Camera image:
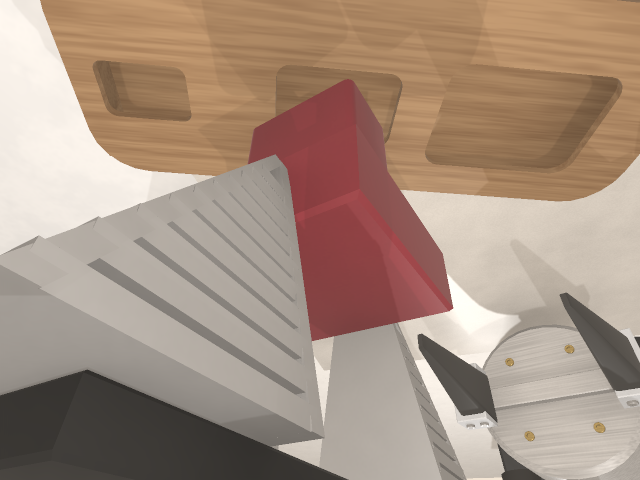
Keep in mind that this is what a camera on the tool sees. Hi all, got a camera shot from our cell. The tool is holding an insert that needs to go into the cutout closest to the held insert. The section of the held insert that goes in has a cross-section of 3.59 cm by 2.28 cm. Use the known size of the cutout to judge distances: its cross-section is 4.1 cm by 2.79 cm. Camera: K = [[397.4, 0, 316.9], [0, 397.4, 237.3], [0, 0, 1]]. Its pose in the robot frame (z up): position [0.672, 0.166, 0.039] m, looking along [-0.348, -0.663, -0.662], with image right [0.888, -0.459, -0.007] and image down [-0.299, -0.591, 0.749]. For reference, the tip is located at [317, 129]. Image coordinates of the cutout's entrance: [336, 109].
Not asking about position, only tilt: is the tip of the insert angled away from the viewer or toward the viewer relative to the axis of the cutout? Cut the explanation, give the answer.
toward
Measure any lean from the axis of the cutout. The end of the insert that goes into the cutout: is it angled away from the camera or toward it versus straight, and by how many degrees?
Toward the camera, 6°
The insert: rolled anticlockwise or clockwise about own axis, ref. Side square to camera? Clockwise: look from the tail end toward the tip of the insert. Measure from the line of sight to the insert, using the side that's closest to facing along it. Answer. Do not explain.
anticlockwise
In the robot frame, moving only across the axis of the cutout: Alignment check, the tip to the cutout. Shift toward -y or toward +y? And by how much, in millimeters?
3.5 mm -y
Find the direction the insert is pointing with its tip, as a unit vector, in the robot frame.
[0.06, 0.08, -0.99]
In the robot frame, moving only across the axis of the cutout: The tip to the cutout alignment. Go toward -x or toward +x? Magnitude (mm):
5.1 mm +x
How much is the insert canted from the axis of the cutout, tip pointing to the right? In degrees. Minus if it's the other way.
1
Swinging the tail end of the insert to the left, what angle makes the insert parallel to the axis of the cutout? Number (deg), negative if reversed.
-1
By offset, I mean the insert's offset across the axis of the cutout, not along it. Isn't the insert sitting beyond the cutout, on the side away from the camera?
No
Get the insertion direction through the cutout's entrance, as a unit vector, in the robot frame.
[0.00, 0.00, -1.00]
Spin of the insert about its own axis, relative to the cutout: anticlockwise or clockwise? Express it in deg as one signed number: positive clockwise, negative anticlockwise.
-37
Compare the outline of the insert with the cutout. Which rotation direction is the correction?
Clockwise
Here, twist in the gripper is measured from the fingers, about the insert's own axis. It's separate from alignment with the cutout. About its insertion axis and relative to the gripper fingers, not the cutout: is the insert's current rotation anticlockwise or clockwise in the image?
anticlockwise
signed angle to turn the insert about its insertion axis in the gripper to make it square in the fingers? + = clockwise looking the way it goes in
+3°
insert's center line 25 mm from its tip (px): [315, 187]
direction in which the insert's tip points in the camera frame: [0.02, -0.81, 0.58]
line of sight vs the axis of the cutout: 31°
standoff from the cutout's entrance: 13.1 mm
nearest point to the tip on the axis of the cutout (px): [337, 131]
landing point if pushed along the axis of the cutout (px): [317, 107]
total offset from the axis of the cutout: 6.2 mm
